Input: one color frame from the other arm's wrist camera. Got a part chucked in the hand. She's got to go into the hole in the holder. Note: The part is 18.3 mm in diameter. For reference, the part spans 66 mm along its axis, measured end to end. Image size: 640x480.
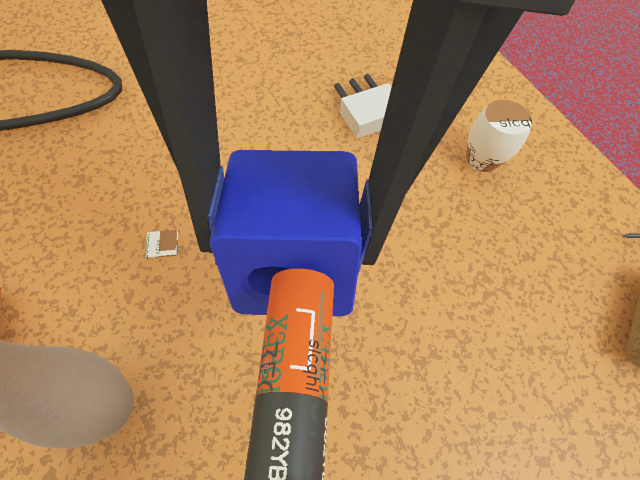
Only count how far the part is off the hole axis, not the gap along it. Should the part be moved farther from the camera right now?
Yes

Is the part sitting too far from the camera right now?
No

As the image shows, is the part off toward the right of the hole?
Yes

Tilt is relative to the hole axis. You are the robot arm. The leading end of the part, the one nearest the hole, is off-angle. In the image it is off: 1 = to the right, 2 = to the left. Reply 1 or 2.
1

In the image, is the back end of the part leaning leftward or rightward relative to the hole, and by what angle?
Leftward, 2°

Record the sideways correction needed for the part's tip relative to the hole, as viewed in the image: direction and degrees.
Left, 2°

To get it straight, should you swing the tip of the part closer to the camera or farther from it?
farther

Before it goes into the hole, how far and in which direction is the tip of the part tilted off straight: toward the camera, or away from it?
5° toward the camera

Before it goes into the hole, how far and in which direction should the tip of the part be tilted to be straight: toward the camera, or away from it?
5° away from the camera
